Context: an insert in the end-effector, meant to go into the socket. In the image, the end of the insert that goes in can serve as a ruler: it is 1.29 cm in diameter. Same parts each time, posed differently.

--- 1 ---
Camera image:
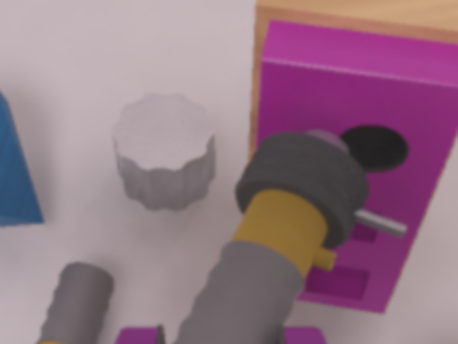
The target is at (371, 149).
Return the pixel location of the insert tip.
(324, 149)
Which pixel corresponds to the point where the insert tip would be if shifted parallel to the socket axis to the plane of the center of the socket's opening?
(325, 143)
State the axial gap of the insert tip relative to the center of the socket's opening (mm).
2 mm

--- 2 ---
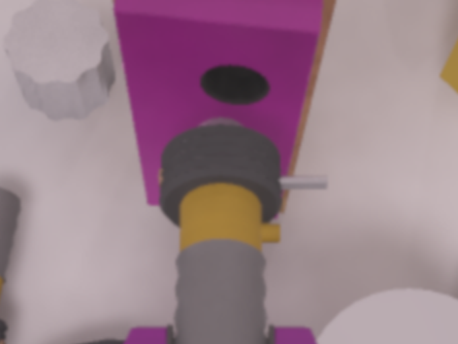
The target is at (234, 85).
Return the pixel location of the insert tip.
(220, 136)
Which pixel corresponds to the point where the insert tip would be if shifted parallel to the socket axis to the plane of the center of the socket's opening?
(227, 85)
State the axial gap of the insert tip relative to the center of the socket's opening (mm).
12 mm
